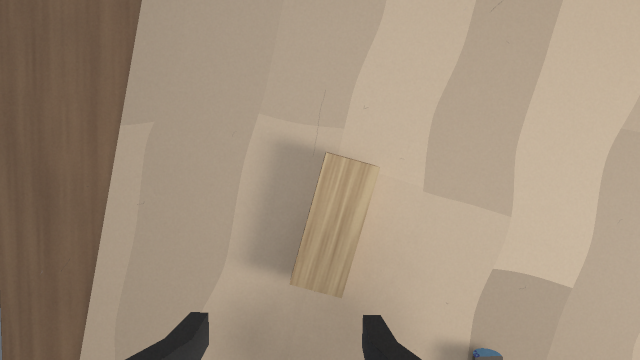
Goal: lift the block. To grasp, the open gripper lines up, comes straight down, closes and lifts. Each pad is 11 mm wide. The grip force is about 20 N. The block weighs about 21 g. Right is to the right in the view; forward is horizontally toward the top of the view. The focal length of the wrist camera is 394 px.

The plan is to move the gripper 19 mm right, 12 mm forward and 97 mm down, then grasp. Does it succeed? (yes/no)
yes

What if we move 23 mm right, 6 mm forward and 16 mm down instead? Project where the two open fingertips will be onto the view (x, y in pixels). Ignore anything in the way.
(286, 291) and (422, 294)

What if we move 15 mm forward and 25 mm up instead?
(179, 317) and (374, 320)

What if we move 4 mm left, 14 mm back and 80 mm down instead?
(244, 280) and (337, 281)
